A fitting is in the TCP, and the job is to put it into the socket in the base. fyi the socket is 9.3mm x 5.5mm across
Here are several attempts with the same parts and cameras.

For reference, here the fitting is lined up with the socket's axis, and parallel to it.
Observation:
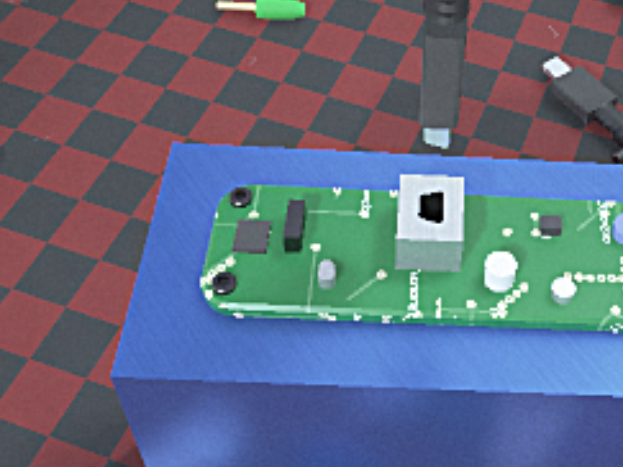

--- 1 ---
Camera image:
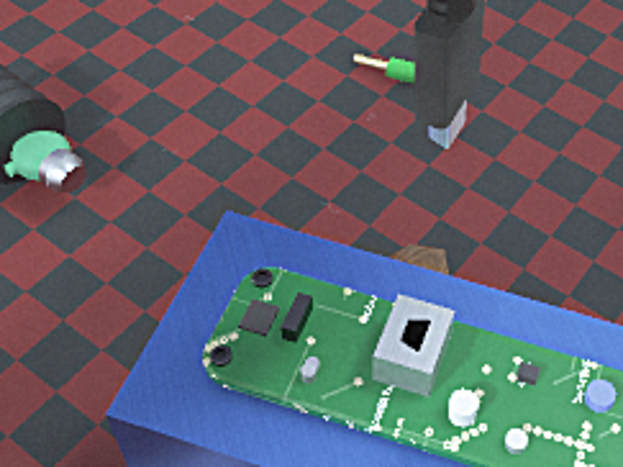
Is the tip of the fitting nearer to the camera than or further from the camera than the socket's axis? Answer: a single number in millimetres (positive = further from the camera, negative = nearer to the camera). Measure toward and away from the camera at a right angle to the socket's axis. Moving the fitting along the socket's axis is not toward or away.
12
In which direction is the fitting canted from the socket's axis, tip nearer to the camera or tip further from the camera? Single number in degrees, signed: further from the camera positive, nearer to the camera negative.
1
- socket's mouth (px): (414, 332)
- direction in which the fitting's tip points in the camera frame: [-0.04, 0.66, 0.75]

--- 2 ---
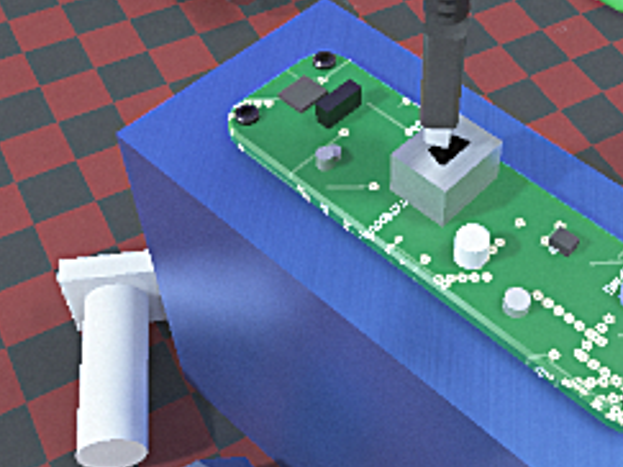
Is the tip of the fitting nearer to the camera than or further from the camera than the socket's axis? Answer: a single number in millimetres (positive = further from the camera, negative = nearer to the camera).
2
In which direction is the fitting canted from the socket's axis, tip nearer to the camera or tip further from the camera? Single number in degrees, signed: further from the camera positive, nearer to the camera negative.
0
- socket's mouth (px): (447, 147)
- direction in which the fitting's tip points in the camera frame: [-0.07, 0.66, 0.75]

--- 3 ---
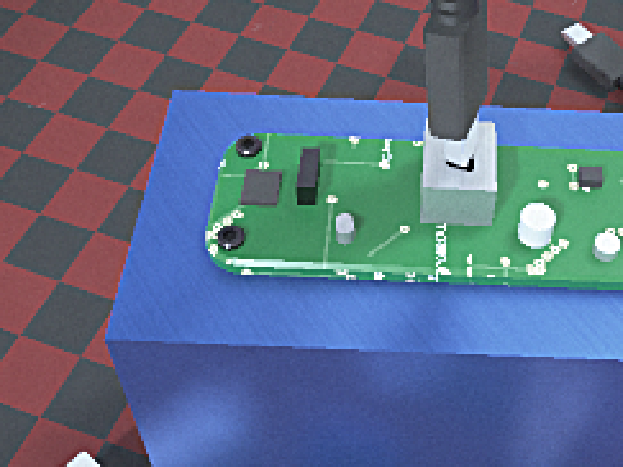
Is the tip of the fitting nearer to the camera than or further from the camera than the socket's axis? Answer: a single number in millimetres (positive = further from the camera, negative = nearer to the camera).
0
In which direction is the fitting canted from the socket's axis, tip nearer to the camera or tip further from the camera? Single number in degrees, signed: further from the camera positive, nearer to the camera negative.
-8
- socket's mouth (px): (460, 154)
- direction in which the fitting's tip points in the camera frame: [0.02, 0.76, 0.65]

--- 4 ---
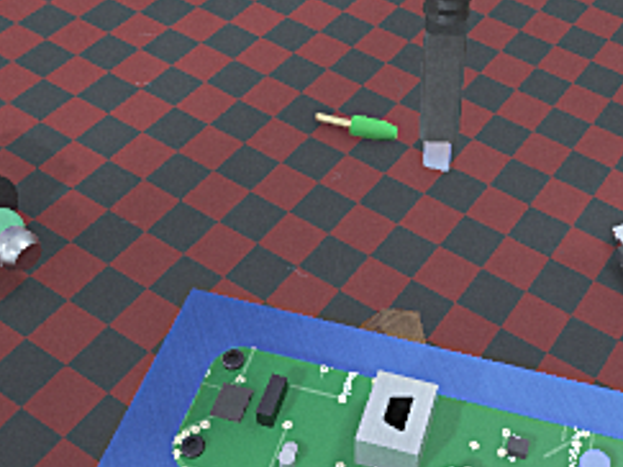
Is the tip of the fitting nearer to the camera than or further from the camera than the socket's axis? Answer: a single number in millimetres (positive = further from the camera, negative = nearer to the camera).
21
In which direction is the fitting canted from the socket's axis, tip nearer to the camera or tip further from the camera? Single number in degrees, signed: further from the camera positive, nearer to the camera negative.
-8
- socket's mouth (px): (397, 411)
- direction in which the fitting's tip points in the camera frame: [-0.07, 0.79, 0.61]

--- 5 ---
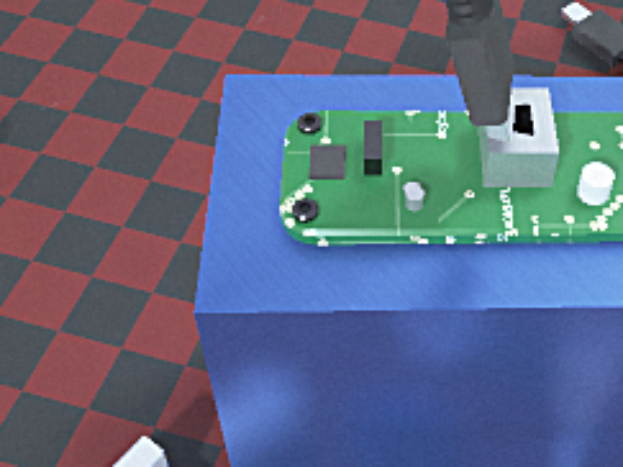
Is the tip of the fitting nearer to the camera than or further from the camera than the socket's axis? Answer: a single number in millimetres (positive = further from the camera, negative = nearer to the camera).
-5
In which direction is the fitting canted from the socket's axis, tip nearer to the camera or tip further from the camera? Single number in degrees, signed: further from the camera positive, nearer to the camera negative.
4
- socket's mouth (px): (519, 119)
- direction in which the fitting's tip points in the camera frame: [0.19, 0.63, 0.75]

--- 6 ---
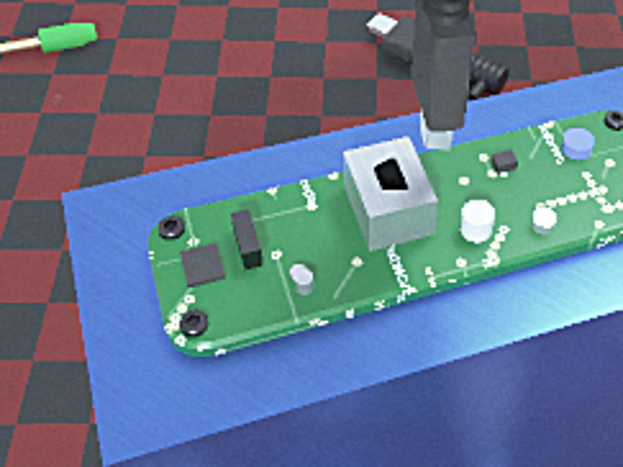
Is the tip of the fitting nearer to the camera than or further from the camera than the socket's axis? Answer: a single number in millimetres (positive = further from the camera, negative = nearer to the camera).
4
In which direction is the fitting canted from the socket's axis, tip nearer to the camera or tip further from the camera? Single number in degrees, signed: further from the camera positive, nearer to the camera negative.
-2
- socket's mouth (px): (389, 175)
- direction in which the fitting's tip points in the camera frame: [-0.08, 0.68, 0.73]

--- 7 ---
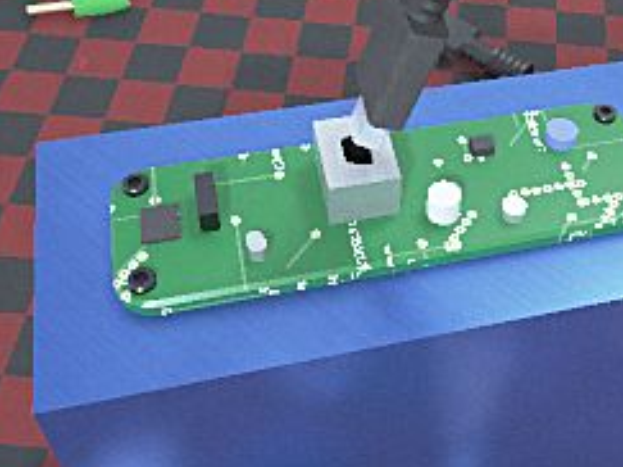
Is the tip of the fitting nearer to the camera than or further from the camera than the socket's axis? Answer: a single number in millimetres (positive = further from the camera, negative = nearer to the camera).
1
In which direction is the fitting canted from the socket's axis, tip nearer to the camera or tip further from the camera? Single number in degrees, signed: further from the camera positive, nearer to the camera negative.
-4
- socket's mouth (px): (356, 149)
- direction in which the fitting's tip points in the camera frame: [-0.38, 0.67, 0.63]
